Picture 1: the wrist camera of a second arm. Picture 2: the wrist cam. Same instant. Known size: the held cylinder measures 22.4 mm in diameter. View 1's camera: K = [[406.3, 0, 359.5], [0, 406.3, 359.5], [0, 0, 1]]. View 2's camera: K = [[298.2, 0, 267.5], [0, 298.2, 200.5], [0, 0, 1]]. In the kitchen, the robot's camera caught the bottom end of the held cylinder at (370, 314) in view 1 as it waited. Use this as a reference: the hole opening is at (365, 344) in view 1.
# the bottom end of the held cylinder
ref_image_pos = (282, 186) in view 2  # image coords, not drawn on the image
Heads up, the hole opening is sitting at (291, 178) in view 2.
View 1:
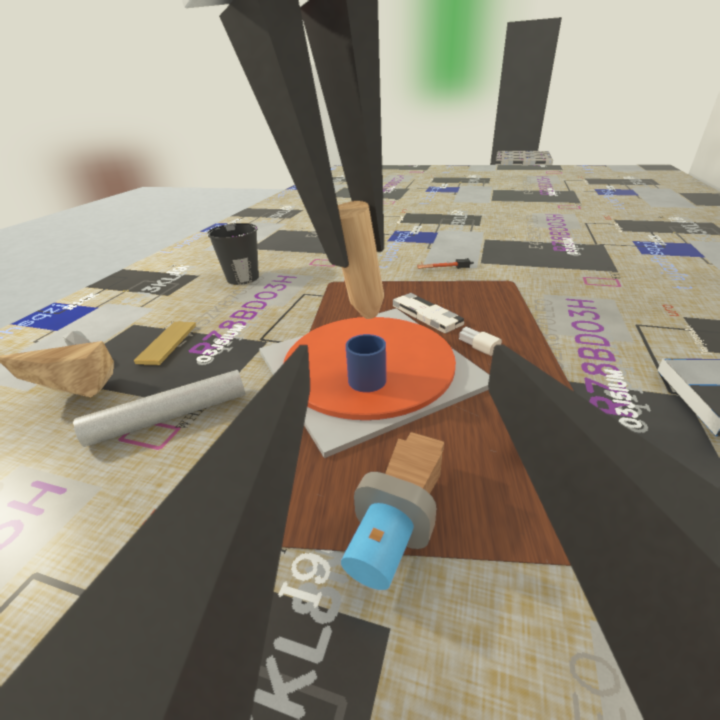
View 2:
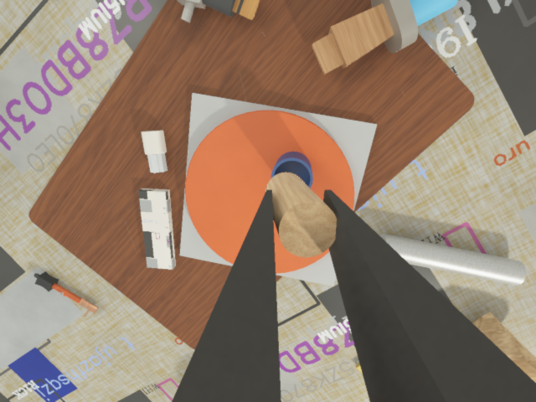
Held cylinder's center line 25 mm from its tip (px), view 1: (363, 282)
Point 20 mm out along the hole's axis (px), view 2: (290, 186)
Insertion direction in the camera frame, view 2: [0.11, -0.30, 0.95]
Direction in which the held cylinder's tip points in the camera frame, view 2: [-0.09, -0.27, 0.96]
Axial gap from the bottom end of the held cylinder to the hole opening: 2.15 cm
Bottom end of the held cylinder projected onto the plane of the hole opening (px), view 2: (284, 178)
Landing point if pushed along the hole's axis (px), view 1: (371, 341)

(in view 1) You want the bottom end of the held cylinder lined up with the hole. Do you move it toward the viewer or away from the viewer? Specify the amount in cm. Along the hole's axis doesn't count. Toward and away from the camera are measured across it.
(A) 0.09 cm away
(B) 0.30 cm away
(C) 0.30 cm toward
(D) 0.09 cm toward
C

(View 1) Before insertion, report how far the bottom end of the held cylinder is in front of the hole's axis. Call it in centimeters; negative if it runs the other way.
-0.30

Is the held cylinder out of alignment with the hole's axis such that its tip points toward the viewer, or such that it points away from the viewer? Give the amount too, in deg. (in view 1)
8 degrees away

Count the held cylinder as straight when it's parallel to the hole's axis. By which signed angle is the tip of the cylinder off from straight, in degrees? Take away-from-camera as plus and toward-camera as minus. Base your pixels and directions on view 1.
+8°

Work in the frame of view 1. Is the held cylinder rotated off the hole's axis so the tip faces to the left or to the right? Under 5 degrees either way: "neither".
Right

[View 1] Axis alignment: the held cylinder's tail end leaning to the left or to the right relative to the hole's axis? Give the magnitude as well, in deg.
8 degrees left

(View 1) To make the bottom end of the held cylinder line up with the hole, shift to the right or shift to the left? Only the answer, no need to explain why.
Left

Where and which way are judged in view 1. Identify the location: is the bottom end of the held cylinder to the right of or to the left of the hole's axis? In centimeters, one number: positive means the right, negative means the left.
0.41
